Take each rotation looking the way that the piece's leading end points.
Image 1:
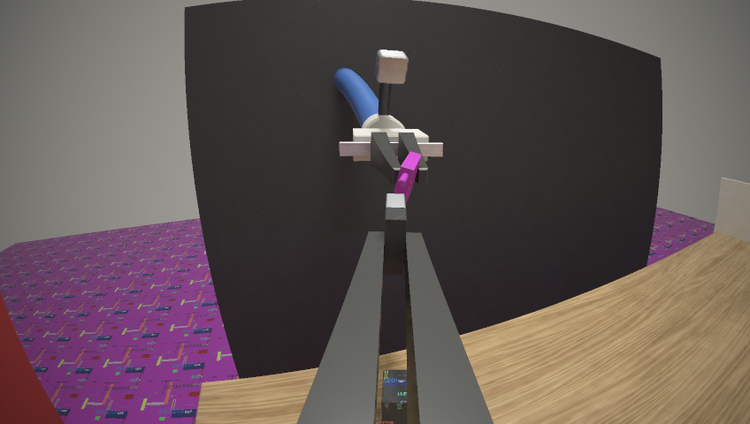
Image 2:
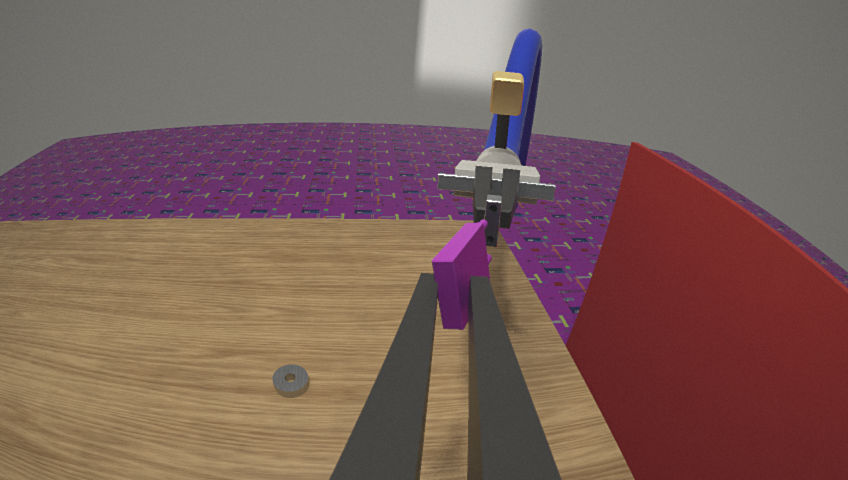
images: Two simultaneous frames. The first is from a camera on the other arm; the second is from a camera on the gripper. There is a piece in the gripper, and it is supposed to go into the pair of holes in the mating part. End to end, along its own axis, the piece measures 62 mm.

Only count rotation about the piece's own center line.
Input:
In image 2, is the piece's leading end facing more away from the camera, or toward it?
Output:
Away
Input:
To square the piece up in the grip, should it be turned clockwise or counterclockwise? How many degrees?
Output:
Clockwise, 12°
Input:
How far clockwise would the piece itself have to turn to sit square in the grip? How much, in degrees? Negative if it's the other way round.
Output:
12
